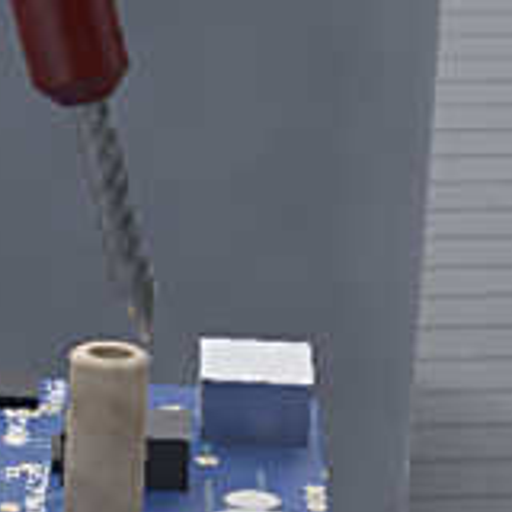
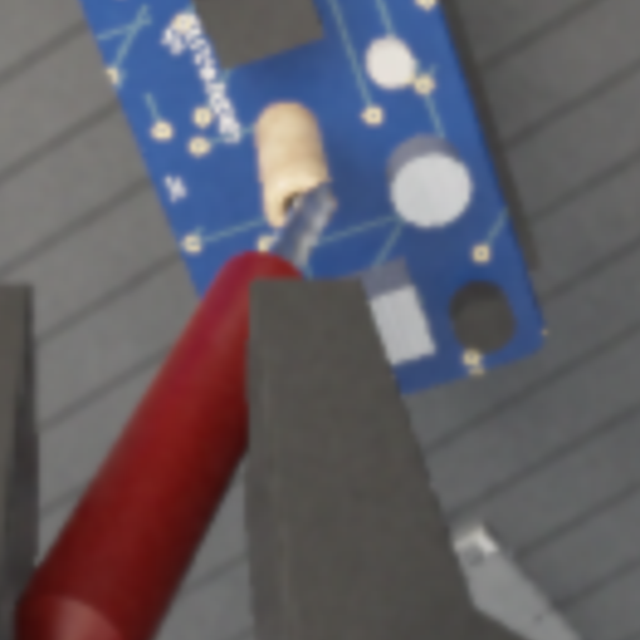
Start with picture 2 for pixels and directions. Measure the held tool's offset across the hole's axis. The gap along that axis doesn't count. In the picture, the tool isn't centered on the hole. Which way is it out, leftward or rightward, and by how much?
Rightward, 2.6 mm
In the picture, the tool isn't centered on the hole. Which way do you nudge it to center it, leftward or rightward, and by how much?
Leftward, 2.6 mm
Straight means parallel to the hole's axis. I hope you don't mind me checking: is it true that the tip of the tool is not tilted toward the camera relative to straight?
Yes
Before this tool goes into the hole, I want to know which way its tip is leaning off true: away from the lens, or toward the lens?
Away from the lens
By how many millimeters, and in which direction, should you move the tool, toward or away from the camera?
2.2 mm away from the camera
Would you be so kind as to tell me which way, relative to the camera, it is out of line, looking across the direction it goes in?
Toward the camera
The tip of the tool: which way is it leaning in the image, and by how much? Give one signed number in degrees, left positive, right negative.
-18.4°
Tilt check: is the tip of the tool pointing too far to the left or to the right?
right
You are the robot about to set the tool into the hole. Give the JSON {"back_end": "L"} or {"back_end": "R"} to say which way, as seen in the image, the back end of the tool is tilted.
{"back_end": "L"}
